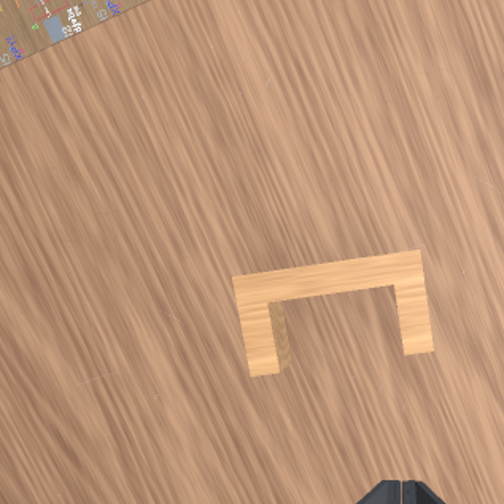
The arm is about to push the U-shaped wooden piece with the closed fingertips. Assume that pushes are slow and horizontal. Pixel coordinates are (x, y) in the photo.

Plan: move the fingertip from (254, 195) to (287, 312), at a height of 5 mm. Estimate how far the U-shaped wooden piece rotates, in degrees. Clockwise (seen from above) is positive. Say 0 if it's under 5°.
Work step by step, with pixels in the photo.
In the photo, it goes mostly down.
The center of mass is at (335, 298).
The push's line passes left of the center of mass.
Pushing down, left of the center of mass, turns it counterclockwise.
Answer: -24
